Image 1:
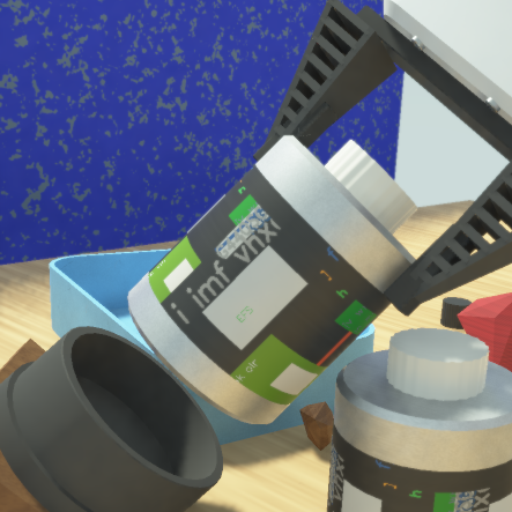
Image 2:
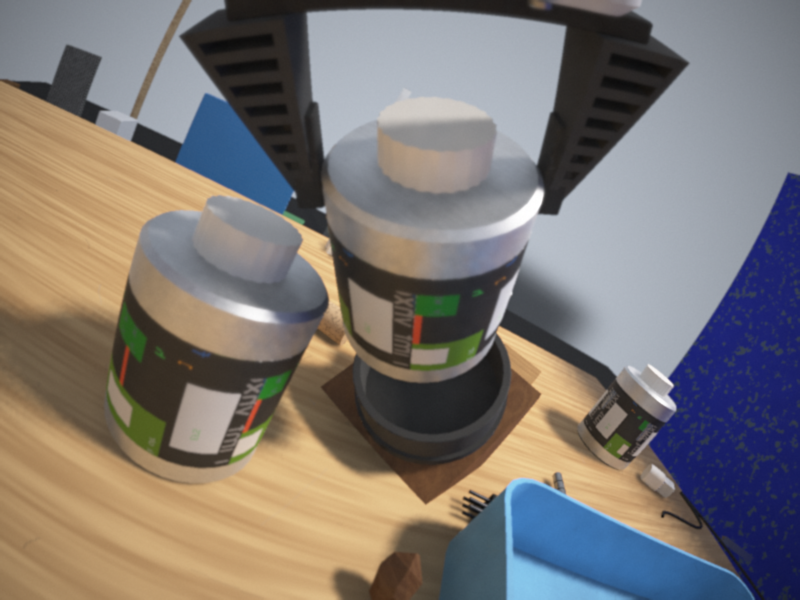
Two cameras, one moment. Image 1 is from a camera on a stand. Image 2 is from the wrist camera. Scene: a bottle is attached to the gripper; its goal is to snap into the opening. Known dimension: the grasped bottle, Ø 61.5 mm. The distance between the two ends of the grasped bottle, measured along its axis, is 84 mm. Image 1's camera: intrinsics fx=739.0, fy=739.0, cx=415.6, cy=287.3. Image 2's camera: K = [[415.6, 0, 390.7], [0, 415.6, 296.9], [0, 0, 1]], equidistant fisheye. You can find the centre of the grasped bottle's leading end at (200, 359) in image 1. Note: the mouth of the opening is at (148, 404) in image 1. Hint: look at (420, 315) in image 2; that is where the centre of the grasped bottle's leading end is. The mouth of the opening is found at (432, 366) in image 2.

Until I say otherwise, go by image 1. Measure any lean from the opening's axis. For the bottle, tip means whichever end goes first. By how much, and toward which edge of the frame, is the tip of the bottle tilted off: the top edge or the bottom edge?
3° toward the bottom edge
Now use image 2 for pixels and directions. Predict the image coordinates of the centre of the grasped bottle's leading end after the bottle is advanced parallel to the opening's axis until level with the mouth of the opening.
(420, 349)
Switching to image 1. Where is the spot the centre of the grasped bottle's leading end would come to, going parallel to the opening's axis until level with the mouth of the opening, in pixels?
(139, 413)
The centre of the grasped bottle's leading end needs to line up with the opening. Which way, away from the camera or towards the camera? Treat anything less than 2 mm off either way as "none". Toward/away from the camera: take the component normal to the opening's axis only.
away
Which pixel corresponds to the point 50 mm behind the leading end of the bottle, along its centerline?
(309, 249)
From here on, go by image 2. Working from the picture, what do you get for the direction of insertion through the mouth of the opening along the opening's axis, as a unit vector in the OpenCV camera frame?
[0.06, 0.62, 0.79]
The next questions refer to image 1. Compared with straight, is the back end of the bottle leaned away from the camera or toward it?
Away from the camera
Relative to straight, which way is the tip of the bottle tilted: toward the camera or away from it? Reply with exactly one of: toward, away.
toward
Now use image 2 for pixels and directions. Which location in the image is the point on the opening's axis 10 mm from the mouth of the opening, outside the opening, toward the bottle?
(432, 354)
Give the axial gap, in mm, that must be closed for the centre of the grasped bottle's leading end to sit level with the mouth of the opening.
26.8 mm
